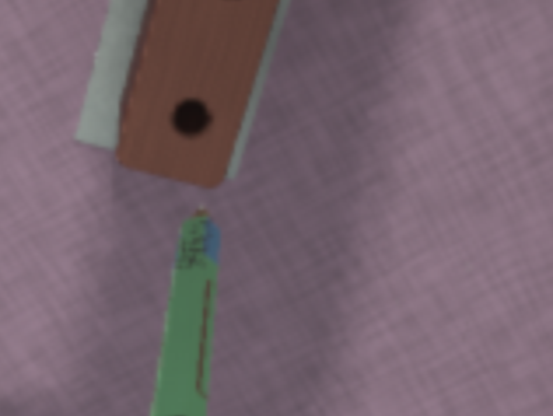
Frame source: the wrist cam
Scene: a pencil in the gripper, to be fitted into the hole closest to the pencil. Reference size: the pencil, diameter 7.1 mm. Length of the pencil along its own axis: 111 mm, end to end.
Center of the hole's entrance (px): (191, 118)
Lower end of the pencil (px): (202, 206)
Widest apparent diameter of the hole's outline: 37 px
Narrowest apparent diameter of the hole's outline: 35 px
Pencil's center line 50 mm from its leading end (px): (184, 361)
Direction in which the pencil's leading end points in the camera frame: [0.10, -0.39, 0.91]
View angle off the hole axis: 16 degrees
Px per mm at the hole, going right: 4.8
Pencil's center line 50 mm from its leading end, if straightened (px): (221, 342)
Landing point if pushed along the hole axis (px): (190, 118)

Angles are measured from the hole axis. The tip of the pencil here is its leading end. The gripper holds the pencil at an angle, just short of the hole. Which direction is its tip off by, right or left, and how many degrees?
Right, 6 degrees

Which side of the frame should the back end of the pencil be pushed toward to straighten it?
Right

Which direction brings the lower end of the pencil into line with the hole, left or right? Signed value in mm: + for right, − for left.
0.1

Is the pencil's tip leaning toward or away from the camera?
It's leaning toward the camera.

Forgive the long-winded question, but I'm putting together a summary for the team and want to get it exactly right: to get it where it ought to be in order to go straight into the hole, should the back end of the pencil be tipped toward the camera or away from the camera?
Toward
